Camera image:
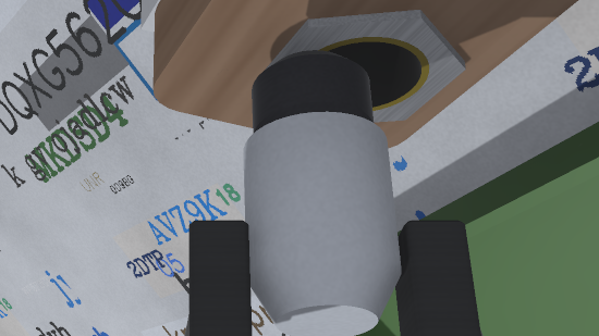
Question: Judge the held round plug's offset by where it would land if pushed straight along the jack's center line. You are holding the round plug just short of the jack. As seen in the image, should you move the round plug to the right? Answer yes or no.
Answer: Yes

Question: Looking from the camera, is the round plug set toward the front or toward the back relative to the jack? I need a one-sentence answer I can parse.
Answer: It is set toward the front.

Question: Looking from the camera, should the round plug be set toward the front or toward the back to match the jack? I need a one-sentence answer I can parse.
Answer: It should be set toward the back.
